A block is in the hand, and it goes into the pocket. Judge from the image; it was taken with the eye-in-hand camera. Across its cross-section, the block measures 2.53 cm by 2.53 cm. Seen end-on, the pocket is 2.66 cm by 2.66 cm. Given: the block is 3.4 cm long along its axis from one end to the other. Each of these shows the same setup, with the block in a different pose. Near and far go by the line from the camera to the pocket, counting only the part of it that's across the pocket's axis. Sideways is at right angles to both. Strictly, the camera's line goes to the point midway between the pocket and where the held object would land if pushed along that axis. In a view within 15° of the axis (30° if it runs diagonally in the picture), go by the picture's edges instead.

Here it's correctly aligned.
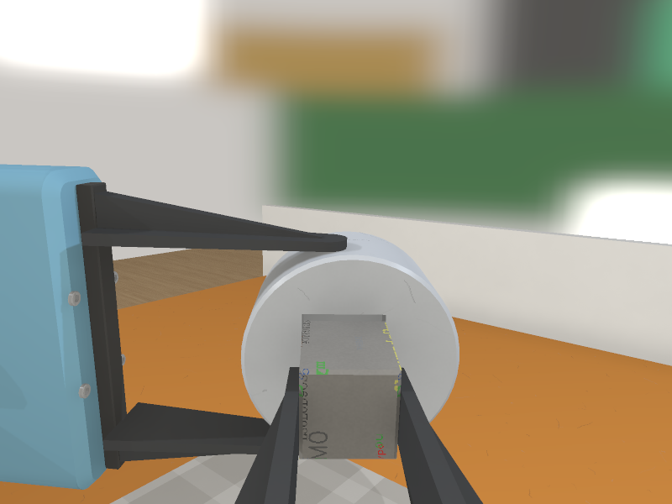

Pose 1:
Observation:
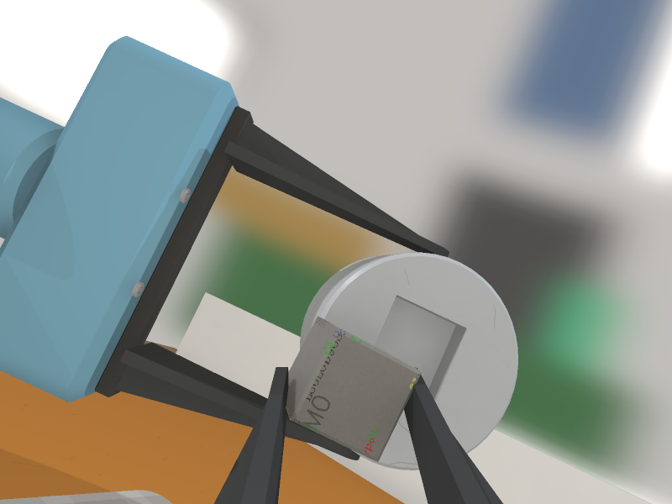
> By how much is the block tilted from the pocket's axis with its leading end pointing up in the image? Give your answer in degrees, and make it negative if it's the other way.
0
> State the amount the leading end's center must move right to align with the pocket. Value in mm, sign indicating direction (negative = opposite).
27
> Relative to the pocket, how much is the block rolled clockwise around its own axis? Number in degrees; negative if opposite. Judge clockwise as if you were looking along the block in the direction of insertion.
3
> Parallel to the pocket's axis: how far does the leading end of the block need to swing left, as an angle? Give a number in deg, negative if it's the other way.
-2
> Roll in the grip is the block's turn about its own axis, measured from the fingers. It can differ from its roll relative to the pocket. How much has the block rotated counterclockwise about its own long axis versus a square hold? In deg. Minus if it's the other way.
-27

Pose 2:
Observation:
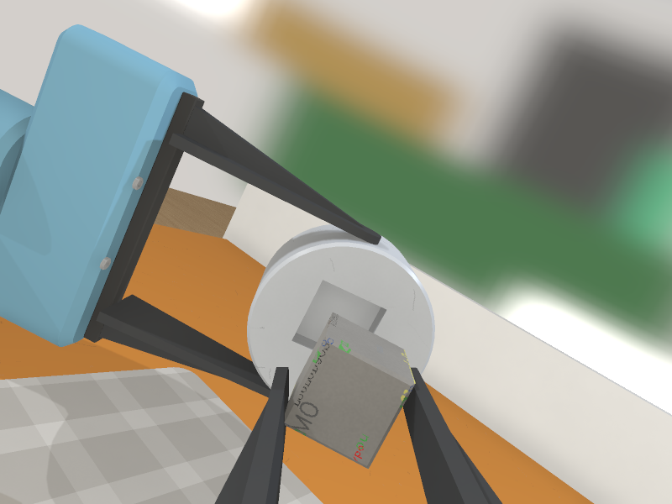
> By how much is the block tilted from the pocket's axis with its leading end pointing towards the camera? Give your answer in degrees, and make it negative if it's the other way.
-10
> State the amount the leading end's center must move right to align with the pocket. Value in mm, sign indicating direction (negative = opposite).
-2
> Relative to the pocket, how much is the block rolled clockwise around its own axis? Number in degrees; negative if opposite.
1
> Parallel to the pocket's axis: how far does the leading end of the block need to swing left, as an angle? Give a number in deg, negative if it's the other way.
3
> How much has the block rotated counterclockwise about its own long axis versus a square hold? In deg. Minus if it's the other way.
-26

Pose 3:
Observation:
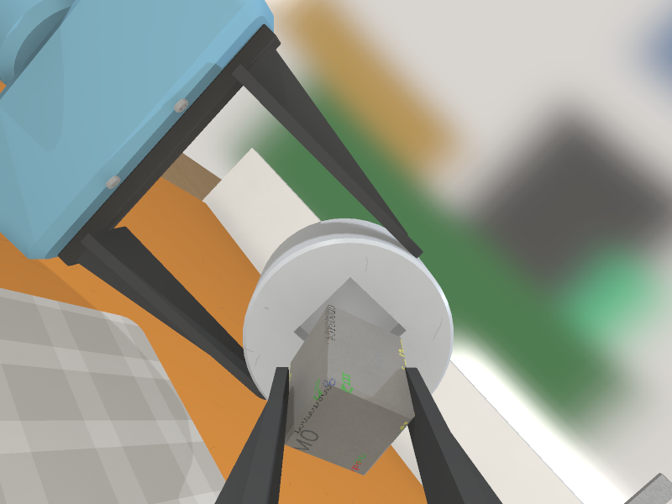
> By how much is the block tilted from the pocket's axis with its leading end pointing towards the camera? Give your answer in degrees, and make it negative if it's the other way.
13
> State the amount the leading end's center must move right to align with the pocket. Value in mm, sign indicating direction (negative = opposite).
2
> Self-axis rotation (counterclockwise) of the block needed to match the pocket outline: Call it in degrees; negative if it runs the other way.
-16
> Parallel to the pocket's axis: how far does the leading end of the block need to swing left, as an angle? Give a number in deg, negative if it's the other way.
3
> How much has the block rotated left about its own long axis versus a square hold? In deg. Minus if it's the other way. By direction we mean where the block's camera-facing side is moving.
-28

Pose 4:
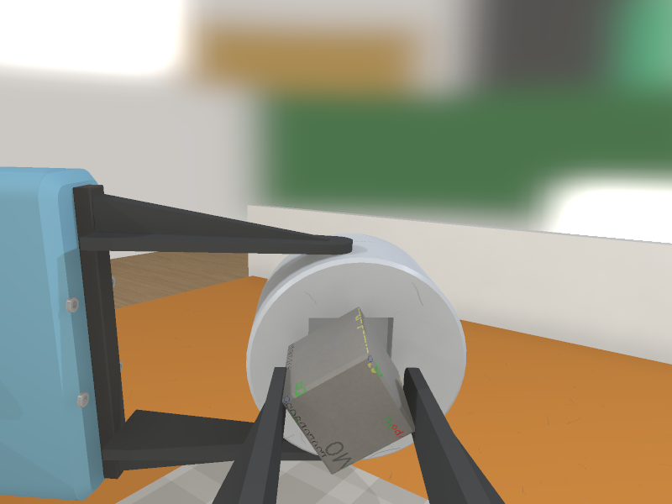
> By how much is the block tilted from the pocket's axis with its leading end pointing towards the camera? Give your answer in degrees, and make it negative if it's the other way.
0
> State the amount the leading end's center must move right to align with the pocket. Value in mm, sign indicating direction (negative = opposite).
2
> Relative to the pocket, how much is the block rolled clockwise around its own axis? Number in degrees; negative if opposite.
-32
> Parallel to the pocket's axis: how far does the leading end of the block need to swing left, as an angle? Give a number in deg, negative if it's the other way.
2
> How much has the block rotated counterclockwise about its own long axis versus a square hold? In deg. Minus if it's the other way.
32

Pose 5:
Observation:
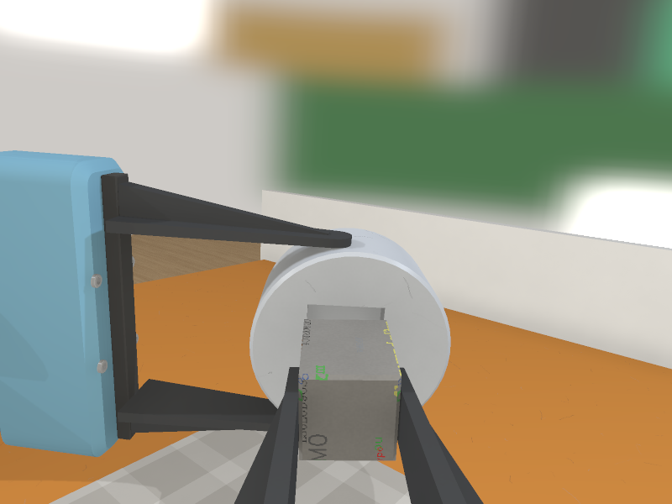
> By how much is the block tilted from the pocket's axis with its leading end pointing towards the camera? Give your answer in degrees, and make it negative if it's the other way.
1
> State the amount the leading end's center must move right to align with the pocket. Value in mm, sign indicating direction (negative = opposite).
0
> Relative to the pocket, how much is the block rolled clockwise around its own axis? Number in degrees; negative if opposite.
-2
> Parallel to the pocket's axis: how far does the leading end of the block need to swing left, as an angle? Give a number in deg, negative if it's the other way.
1
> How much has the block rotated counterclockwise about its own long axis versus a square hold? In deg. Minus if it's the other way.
0

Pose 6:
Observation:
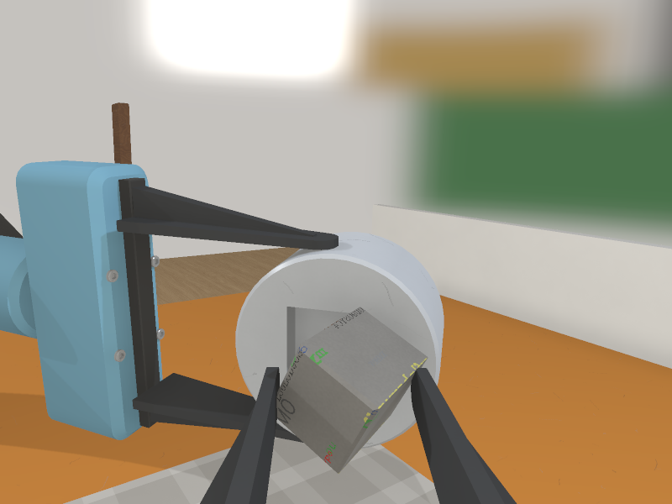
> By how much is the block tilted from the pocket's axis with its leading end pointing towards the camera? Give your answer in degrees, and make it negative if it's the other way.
7
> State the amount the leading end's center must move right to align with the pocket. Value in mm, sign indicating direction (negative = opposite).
-17
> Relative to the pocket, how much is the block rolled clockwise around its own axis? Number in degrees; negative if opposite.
25
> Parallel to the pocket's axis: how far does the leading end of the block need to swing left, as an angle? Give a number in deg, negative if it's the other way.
16
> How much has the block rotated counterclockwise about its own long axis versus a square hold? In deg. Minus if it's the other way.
-25

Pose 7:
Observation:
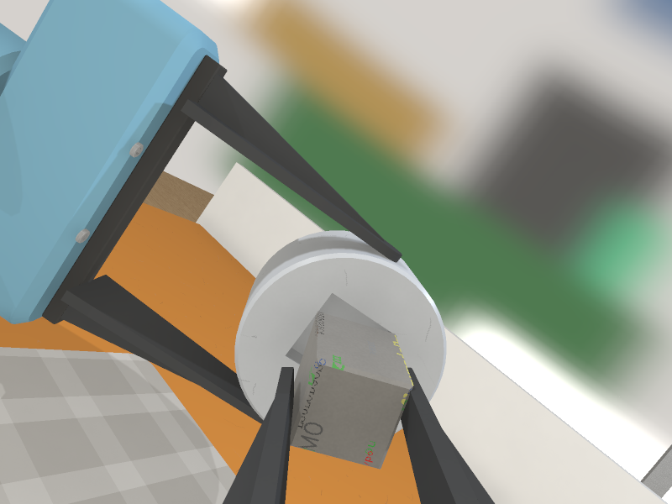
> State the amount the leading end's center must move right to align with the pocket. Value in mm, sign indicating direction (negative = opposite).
0
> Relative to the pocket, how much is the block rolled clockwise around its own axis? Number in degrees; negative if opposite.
-18
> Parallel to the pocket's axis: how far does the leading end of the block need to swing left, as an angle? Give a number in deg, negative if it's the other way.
2
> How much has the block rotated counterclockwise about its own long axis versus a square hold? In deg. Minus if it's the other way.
-17
